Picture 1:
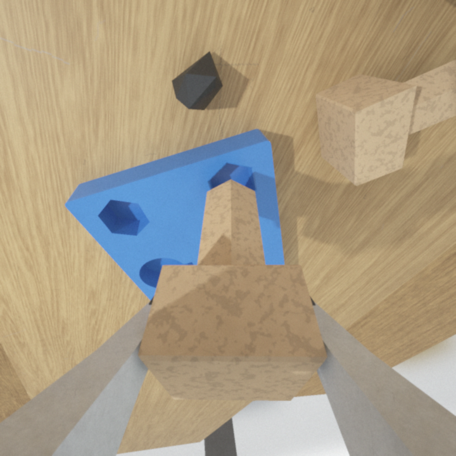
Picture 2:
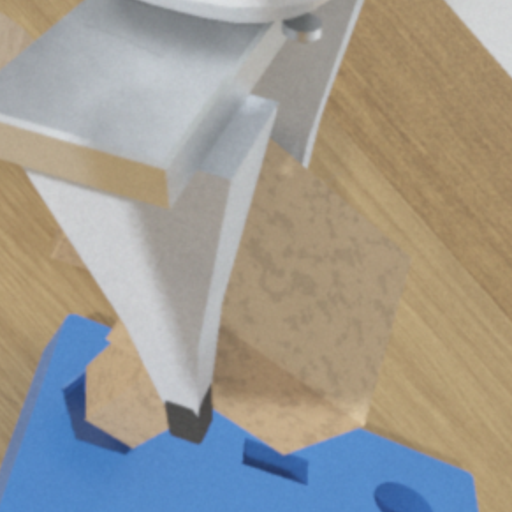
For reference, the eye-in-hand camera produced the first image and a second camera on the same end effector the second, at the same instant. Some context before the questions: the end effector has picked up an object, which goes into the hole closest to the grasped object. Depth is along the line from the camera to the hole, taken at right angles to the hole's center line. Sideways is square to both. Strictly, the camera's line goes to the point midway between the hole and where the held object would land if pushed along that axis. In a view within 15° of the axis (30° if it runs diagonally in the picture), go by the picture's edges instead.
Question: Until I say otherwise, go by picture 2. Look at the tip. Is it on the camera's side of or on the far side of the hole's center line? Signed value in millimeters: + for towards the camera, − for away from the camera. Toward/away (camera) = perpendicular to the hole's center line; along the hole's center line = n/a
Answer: 4.4
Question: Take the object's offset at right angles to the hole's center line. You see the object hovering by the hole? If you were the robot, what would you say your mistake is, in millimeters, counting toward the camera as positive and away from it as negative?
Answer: +4.4 mm
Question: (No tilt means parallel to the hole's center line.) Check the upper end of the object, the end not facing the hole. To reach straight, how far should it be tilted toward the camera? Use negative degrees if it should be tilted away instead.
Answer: -9°
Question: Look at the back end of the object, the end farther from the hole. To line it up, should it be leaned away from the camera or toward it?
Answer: Away
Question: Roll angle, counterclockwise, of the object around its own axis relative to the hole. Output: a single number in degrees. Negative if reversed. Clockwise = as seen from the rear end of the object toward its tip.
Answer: -13
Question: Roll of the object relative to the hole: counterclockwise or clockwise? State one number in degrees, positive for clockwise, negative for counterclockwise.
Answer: 13
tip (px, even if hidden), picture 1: [231, 201]
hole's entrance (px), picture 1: [233, 186]
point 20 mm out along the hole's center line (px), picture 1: [238, 201]
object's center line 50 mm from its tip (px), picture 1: [231, 260]
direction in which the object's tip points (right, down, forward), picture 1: [0.01, -0.69, 0.73]
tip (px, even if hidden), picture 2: [131, 395]
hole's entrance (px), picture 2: [113, 405]
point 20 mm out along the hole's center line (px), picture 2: [136, 381]
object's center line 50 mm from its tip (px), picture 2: [198, 347]
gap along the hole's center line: 18.3 mm
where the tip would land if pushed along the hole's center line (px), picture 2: [109, 417]
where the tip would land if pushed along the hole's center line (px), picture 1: [226, 188]
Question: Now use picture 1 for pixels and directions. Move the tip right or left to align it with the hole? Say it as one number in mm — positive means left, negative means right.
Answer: -4.9
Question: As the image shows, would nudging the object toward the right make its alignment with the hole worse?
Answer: No
